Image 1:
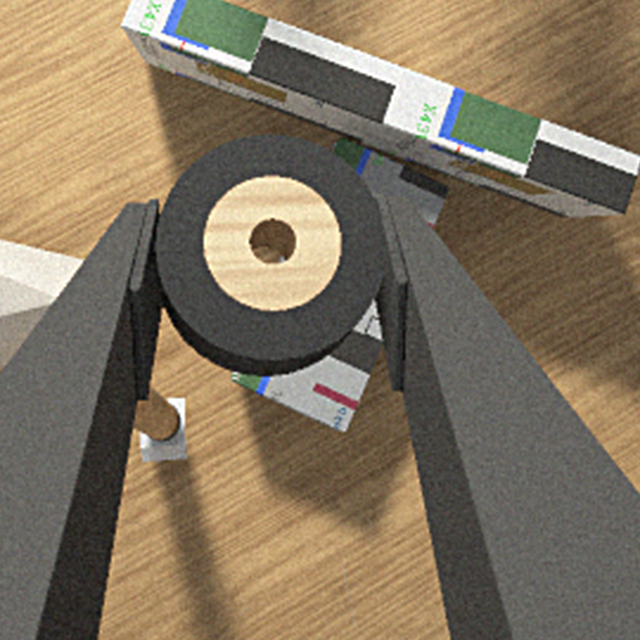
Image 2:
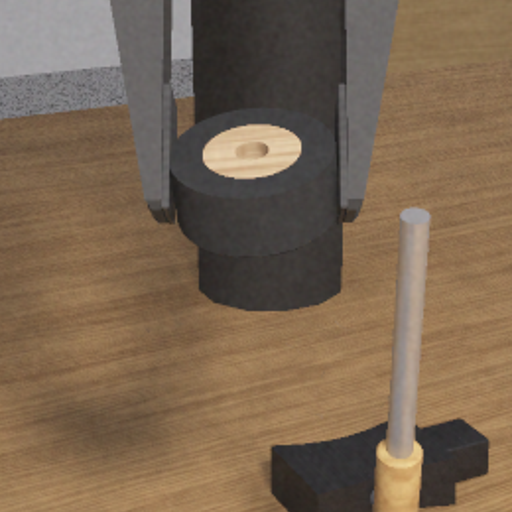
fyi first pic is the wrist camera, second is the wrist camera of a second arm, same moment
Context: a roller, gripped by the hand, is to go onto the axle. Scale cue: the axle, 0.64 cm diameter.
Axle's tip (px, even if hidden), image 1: (53, 343)
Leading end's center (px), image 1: (265, 268)
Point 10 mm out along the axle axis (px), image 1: (39, 333)
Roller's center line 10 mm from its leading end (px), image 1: (270, 250)
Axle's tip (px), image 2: (415, 215)
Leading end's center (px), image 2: (258, 211)
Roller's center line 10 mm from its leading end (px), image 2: (254, 169)
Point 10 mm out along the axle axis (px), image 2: (417, 175)
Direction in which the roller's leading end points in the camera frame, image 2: [0.05, 0.83, 0.55]
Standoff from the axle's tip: 7.2 mm
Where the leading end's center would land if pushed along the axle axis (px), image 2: (259, 240)
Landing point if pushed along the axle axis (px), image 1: (265, 277)
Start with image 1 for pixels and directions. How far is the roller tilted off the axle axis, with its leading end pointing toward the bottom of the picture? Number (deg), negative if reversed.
2.8
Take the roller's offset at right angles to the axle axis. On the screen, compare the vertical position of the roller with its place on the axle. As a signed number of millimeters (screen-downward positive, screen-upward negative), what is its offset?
-10.6 mm
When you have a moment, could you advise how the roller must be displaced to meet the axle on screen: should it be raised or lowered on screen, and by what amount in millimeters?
Lowered, 10.6 mm
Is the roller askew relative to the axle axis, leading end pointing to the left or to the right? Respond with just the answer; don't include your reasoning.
Left
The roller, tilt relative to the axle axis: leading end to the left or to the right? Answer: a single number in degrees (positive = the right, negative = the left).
-4.8
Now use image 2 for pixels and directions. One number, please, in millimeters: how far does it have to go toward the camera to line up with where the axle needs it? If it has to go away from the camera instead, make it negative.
-11.3 mm
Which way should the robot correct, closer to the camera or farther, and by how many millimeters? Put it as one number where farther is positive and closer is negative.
+11.3 mm
